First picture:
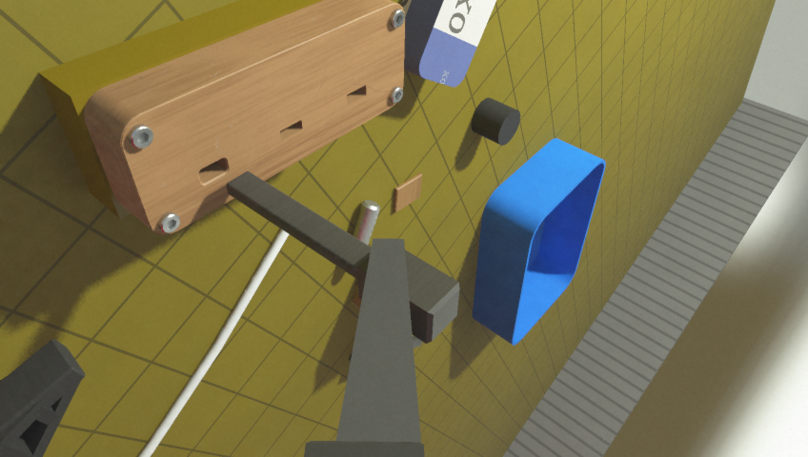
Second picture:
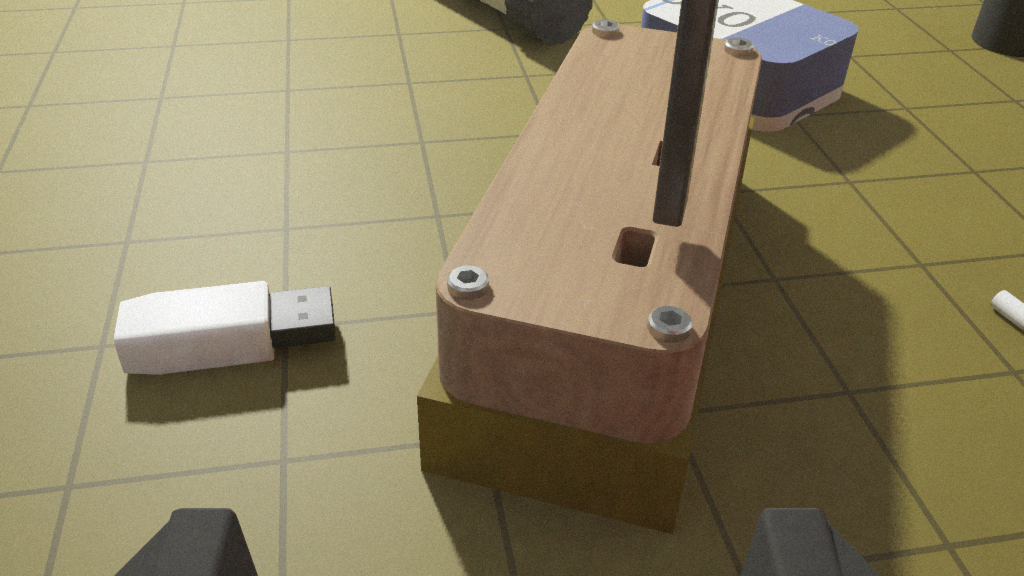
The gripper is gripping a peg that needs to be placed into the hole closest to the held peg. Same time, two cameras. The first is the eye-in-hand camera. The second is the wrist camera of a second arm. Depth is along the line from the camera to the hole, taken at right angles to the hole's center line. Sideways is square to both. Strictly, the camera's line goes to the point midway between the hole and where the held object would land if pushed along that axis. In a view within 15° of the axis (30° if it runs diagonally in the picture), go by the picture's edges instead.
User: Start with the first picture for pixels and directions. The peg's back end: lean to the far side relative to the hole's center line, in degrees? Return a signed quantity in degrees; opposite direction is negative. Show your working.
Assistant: If it were straight, the peg would be seen about 47° from end-on
It's seen about 47° from end-on
Its back end leans 47 - 47 = 0°
=> 0
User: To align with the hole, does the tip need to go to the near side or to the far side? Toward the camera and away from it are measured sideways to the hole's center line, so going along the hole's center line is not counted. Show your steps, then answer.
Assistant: The first picture: tip at (238,182), hole at (214,171)
The second picture: tip at (670,211), hole at (635,246)
Let g be the gap along the axis, d the offset away from the first picture's camera, and s the offset downward in the first picture
s ≈ -1.5 mm
In the first picture it looks 7.6 mm out along the axis: 0.7 g + 0.71 d = 7.6
In the second picture it looks 4.7 mm across the axis (right is positive): 0.89 d + 0.45 s = 4.7
Solving: g = 4.7 mm, d = 6.0 mm
=> near side
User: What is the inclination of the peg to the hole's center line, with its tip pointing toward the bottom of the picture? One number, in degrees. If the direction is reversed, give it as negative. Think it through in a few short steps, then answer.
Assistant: Tip at (238,182)
50 mm back along its center line: (357,258)
If it were straight, that would be at (354,263)
The difference has a component of 5.4 px toward the top of the picture
At about 3.76 px/mm, that's 5.4 / 3.76 = 1.4 mm
Its back end leans asin(1.4 / 50) = 2° that way, so its tip points toward the bottom of the picture
=> 2
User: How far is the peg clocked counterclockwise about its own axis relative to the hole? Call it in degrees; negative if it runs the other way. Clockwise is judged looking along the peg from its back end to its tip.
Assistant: 1
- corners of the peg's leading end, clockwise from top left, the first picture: (225,183), (248,169), (250,181), (228,195)
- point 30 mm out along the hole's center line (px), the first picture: (279,217)
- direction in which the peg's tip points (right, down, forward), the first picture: [-0.76, -0.44, 0.47]
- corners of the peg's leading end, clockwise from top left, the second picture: (659,195), (688,199), (680,228), (651,223)
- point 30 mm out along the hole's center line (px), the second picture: (658,72)
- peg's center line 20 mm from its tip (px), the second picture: (686,95)
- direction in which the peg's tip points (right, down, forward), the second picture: [-0.02, 0.80, 0.60]
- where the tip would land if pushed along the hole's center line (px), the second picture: (666,235)
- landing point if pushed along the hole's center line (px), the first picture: (228,175)
